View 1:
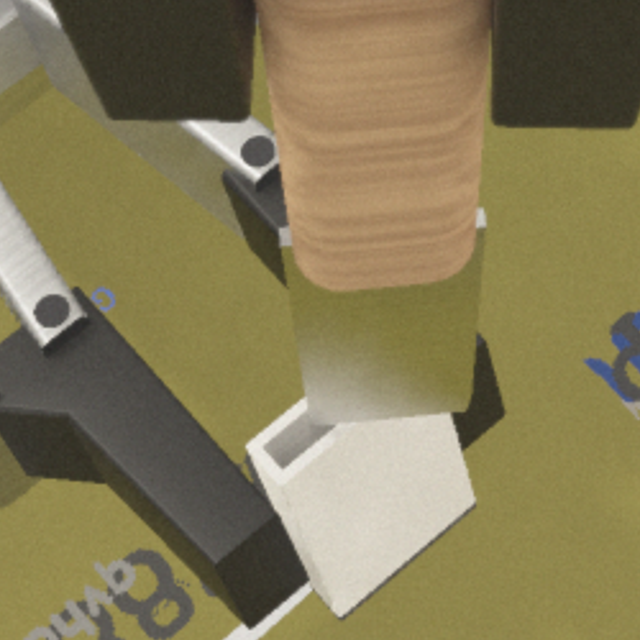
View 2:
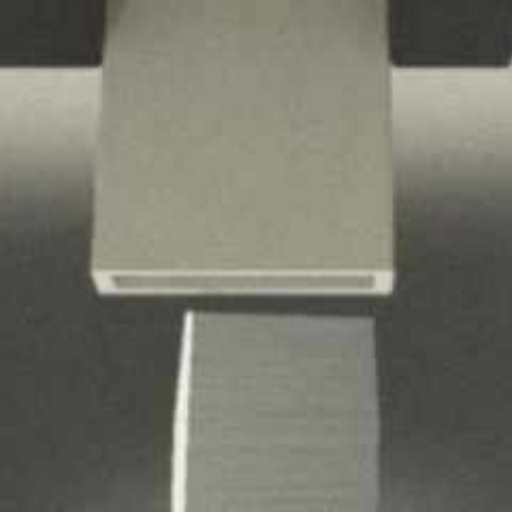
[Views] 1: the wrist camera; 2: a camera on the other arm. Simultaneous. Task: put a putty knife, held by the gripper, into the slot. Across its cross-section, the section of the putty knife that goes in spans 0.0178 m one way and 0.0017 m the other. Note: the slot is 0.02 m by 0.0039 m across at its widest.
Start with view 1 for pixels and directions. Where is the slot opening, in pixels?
[340, 401]

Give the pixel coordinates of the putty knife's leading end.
[389, 415]

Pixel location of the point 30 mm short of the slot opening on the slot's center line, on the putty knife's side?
[295, 278]

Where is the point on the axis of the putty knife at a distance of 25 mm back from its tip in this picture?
[387, 356]

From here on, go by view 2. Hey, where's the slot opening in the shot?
[243, 282]

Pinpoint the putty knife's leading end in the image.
[282, 315]

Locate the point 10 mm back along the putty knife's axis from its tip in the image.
[279, 447]

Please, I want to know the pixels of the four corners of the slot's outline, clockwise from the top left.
[110, 275], [375, 275], [374, 289], [115, 289]

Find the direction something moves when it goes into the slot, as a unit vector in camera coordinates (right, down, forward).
[0.00, -0.90, 0.43]

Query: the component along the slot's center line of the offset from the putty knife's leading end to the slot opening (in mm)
1.1

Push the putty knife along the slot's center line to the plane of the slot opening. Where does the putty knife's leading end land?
[282, 301]

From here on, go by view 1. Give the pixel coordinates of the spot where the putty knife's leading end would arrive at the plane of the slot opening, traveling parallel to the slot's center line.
[391, 419]

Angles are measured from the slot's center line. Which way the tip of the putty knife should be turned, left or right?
It should be turned to the right.

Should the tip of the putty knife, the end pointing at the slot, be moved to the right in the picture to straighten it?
Yes

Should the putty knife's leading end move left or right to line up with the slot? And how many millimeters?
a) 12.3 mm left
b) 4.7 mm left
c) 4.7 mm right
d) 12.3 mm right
b

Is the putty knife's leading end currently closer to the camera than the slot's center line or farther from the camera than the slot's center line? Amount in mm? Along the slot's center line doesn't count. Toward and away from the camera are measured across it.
4.2 mm closer

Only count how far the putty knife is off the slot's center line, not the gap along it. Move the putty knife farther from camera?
Yes

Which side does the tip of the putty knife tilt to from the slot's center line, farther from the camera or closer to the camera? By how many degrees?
13° farther

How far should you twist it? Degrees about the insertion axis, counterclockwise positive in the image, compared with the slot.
+35

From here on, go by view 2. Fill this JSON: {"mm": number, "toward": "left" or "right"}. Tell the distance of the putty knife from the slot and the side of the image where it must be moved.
{"mm": 3.0, "toward": "left"}

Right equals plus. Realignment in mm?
-3.0 mm
